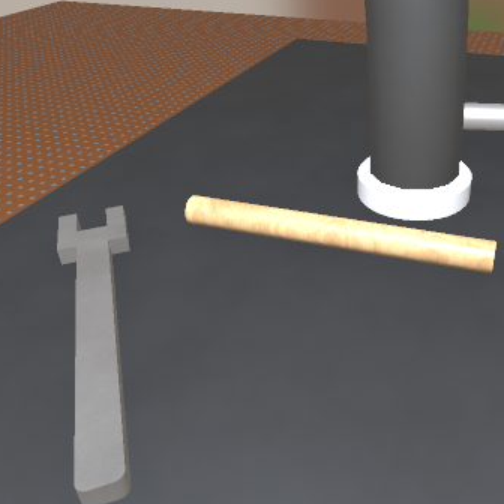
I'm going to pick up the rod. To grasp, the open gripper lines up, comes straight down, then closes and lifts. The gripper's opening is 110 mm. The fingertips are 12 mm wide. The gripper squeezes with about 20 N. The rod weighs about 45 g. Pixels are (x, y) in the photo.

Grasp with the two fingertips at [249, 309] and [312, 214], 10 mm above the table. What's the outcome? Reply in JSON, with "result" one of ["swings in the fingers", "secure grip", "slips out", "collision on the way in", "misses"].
{"result": "secure grip"}
